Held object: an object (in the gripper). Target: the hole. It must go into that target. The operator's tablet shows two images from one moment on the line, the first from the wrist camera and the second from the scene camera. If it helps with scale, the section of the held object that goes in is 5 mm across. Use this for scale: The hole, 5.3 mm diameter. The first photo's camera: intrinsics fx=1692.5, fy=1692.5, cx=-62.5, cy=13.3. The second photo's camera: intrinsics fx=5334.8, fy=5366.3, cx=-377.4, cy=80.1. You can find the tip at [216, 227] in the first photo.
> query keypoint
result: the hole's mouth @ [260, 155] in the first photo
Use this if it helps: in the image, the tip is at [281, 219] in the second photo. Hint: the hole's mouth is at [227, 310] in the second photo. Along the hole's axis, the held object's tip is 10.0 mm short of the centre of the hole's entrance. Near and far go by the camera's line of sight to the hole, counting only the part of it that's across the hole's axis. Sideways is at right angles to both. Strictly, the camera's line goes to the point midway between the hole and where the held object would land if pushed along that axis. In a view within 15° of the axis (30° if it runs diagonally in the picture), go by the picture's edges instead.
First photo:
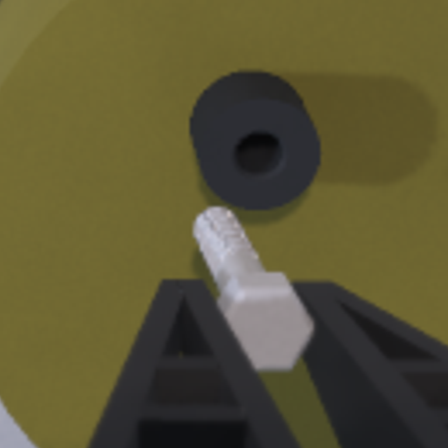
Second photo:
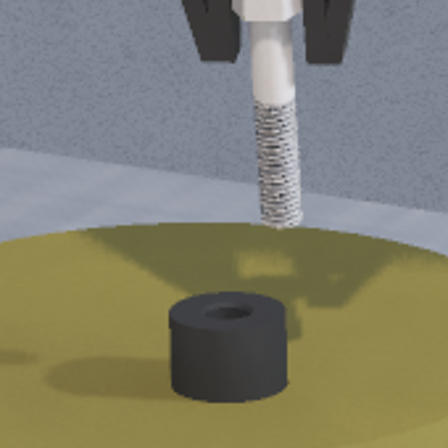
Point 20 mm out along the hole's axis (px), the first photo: [290, 233]
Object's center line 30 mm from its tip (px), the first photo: [262, 322]
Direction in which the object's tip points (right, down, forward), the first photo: [0.02, -0.16, 0.99]
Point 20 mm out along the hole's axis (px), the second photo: [222, 147]
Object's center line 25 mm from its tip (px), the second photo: [270, 26]
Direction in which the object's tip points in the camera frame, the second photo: [0.11, 0.90, 0.42]
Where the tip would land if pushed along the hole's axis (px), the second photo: [283, 300]
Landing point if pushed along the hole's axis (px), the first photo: [204, 189]

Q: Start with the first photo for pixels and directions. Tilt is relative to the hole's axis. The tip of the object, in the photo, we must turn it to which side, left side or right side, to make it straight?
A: right

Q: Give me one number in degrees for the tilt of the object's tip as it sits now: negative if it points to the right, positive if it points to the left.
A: +3°

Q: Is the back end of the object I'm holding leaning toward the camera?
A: Yes.

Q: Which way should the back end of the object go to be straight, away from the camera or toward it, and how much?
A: Away from the camera, 8 degrees.

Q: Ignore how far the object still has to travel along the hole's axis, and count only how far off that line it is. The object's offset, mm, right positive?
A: -7.1 mm

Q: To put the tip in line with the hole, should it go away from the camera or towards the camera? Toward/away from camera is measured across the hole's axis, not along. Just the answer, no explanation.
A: Towards

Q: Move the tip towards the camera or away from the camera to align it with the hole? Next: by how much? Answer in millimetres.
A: Towards, 1.9 mm

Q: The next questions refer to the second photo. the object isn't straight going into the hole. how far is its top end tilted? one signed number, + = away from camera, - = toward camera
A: -9°

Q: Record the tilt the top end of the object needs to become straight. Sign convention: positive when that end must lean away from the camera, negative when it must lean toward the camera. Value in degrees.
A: 9°

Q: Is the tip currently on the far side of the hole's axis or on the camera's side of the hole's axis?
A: Far side
